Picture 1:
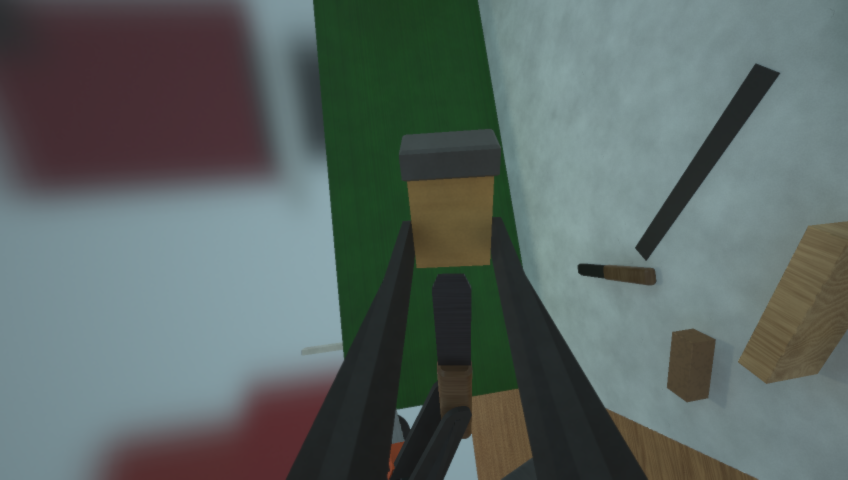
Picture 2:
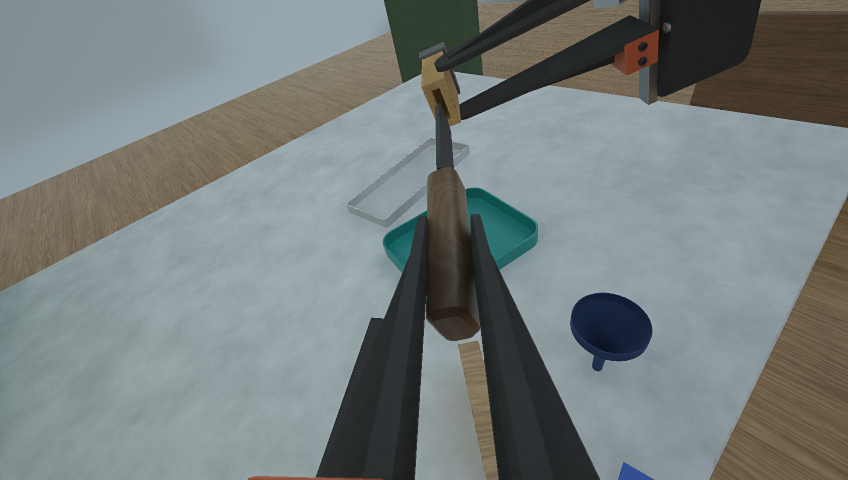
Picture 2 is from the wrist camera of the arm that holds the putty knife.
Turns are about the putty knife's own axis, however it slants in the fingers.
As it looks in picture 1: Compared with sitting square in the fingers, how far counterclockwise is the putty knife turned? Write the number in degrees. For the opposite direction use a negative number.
-21
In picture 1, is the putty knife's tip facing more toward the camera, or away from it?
toward
